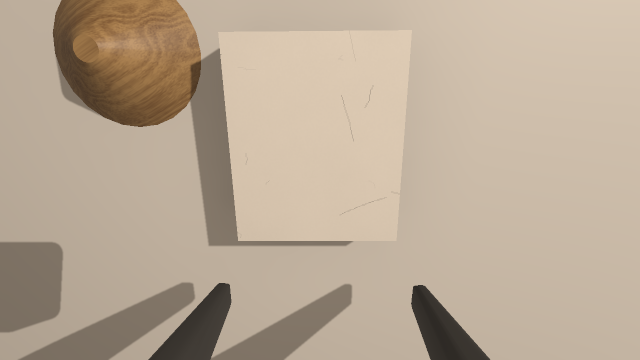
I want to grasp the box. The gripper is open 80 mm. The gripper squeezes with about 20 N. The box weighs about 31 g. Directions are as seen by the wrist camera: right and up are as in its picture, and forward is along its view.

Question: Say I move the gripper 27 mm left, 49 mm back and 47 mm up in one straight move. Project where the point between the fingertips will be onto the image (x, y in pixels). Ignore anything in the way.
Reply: [227, 191]

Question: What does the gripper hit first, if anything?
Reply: Nothing

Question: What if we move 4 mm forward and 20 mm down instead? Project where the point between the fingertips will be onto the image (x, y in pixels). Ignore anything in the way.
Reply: [321, 335]

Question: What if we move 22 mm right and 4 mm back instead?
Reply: [373, 297]

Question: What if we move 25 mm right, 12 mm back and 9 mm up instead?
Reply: [383, 282]

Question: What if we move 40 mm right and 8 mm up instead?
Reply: [411, 276]
